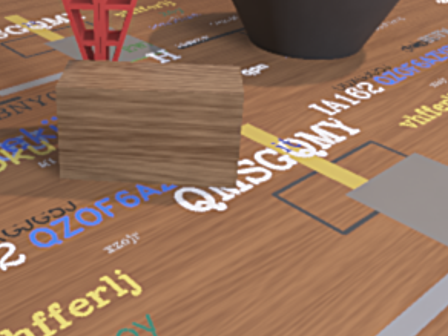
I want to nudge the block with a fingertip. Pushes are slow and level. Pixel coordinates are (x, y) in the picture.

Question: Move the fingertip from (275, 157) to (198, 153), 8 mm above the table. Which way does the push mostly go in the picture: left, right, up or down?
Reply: left

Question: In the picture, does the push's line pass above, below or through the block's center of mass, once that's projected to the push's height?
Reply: Through it

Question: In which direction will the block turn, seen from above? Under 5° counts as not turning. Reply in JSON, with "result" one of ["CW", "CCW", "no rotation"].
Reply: {"result": "no rotation"}
